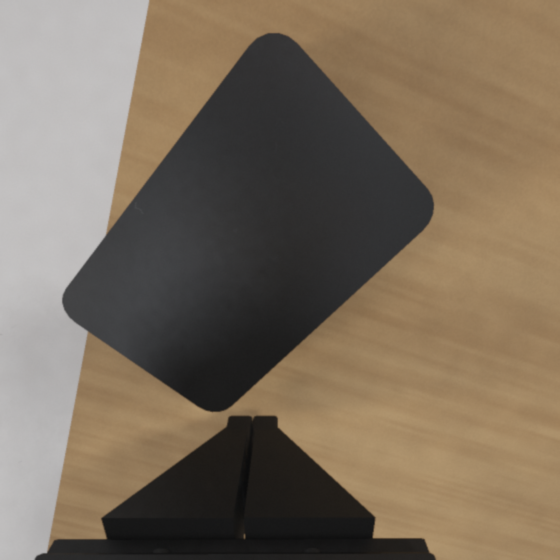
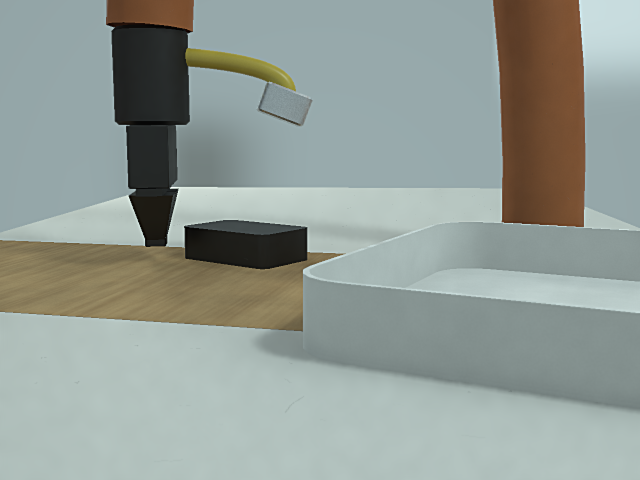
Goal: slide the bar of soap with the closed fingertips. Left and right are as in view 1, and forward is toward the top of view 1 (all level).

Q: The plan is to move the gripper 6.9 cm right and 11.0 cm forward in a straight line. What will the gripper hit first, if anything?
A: The bar of soap
